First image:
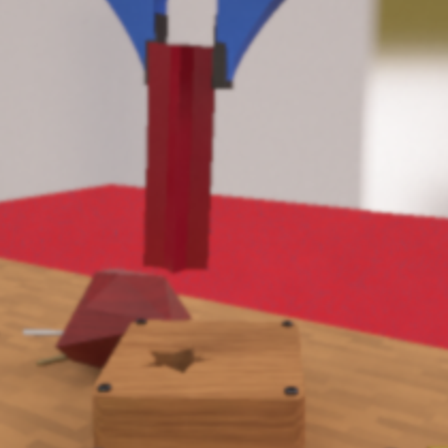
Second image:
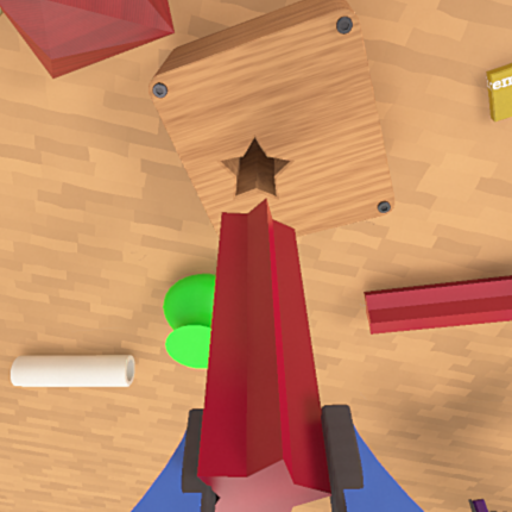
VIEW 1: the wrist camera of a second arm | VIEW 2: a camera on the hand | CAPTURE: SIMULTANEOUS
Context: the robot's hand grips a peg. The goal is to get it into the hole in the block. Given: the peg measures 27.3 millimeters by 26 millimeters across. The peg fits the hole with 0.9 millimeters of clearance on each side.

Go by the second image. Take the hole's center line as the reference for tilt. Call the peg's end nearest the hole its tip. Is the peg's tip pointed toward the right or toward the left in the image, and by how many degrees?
Toward the left, 2.9°

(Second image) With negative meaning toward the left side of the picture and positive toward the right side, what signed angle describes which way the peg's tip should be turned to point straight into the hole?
+2.9°

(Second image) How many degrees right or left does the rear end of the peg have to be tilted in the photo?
2.9° left.

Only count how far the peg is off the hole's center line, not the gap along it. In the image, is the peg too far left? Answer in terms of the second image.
No

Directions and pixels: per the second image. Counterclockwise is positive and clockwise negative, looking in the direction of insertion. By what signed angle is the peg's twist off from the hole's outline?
-16.7°
